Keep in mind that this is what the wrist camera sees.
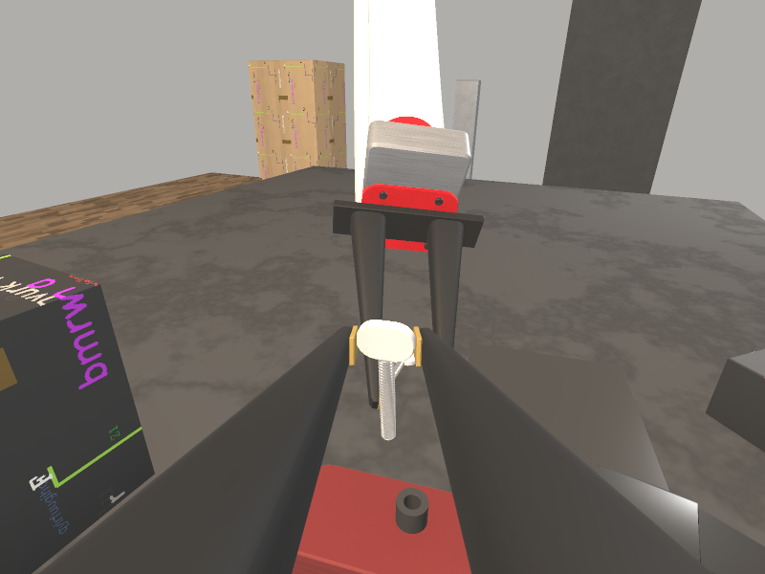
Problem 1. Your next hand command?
Swing the held thumb screw's upper end 5° to the far side, pivoting on its bottom. Shift the held thumb screw 8.8 mm right and 5.3 mm to the near side. Then push it straight in.

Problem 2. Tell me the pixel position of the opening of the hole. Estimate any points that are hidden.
(412, 501)

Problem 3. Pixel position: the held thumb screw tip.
(388, 434)

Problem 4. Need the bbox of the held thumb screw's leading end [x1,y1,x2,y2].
[381, 429, 395, 440]

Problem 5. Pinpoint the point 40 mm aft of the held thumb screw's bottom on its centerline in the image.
(385, 336)

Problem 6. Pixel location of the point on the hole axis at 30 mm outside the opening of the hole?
(416, 433)

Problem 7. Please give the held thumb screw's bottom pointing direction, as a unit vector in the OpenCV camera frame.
[0.03, 0.87, 0.49]

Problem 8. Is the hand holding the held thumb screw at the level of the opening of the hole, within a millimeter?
No

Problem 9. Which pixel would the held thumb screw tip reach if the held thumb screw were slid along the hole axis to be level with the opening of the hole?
(387, 486)

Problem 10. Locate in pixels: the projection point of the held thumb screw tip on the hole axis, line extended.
(415, 448)
